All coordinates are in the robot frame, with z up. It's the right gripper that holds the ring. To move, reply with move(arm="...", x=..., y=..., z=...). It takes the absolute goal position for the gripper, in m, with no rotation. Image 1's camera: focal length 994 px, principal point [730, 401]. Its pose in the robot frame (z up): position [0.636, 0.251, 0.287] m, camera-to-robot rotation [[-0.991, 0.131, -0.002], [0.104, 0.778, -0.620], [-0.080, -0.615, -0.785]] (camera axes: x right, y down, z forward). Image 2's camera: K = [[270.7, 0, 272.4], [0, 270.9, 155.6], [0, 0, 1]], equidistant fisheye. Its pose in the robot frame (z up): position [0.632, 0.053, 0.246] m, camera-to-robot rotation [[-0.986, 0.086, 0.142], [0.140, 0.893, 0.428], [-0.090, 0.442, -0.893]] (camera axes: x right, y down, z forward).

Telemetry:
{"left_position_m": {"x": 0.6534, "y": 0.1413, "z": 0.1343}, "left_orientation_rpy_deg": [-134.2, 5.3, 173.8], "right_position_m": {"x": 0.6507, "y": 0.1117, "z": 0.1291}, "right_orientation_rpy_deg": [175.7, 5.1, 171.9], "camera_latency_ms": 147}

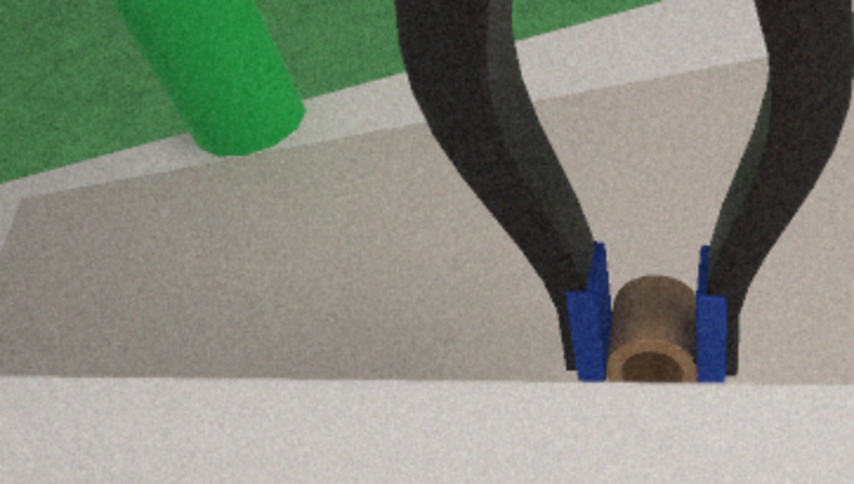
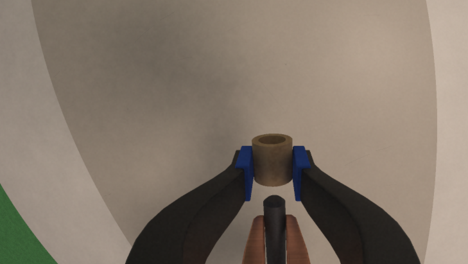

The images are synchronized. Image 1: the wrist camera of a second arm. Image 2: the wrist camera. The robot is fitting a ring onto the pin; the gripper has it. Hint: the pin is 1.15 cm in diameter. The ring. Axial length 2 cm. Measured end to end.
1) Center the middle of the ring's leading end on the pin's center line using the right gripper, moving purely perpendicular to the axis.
move(arm="right", x=0.6507, y=0.1117, z=0.1291)
